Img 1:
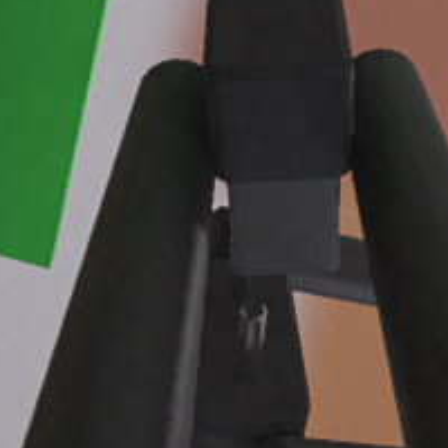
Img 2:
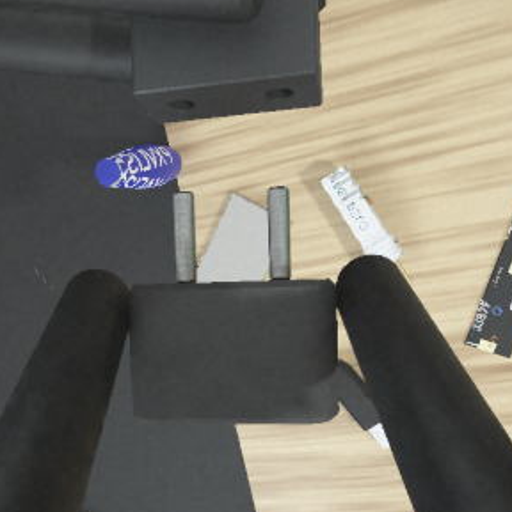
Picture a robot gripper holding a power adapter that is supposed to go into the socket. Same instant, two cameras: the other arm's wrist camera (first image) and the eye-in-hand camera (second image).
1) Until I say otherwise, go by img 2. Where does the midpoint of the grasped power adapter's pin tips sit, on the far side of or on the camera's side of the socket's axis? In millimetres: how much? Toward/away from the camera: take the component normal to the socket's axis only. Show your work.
Img 2: tip at [230, 189], socket at [229, 100]
Img 1: tip at [249, 267], socket at [283, 194]
Let g be the gap along the axis, d the offset away from img 2's camera, and s the offset to the right in img 2
s ≈ -0.3 mm
In img 2 it looks 16.9 mm out along the axis: 0.92 g + 0.4 d = 16.9
In img 1 it looks -6.6 mm across the axis (right is positive): -0.98 d - 0.19 s = -6.6
Solving: g = 15.4 mm, d = 6.8 mm
Answer: Far side, 6.8 mm
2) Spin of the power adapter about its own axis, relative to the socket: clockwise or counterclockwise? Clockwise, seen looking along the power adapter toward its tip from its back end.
Clockwise
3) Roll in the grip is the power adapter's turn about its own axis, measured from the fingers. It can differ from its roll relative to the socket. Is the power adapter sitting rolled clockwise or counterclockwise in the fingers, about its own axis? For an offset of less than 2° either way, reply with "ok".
Counterclockwise
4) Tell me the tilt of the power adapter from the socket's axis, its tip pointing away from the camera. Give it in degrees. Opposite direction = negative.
-9
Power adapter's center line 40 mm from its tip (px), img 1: [232, 401]
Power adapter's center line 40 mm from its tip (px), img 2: [236, 388]
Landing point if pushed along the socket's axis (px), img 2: [228, 114]
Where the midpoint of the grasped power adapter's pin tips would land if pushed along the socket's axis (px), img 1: [243, 203]
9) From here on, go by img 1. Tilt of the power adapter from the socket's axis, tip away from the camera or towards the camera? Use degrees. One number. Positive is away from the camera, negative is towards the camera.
1
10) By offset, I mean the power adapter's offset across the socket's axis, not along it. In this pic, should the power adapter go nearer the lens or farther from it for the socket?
Farther
